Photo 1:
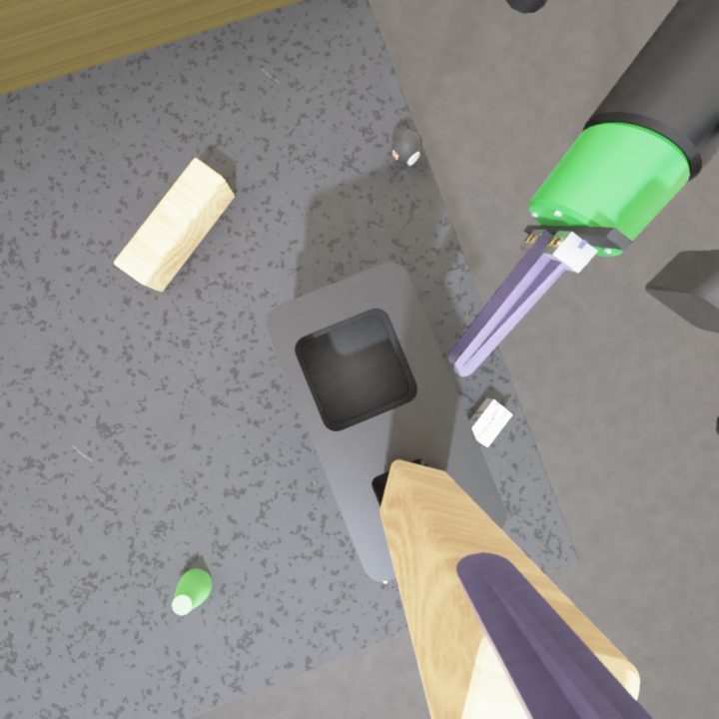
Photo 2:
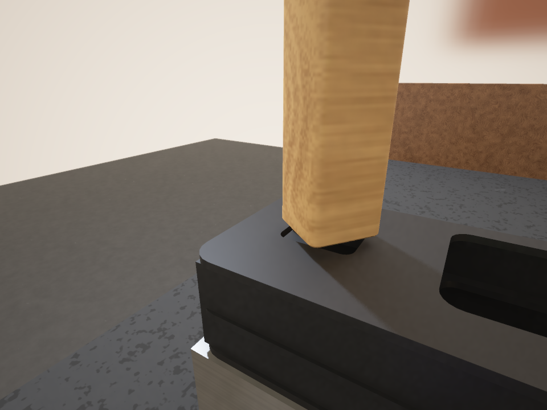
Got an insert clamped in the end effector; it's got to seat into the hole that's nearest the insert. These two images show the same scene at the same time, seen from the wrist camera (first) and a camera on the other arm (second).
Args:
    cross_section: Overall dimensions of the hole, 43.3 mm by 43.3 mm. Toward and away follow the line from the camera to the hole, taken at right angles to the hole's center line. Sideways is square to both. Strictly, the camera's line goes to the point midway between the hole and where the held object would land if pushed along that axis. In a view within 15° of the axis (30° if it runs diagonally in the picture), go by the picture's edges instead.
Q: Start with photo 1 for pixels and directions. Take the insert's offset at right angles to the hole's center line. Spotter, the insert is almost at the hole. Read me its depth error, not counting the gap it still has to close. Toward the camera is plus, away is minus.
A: +1.2 mm
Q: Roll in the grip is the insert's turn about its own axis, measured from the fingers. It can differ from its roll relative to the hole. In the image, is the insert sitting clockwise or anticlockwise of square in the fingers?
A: clockwise
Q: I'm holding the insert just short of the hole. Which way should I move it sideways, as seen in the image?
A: Left.
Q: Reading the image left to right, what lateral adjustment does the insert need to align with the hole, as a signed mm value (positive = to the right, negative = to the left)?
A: -4.5 mm
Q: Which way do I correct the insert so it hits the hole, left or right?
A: left
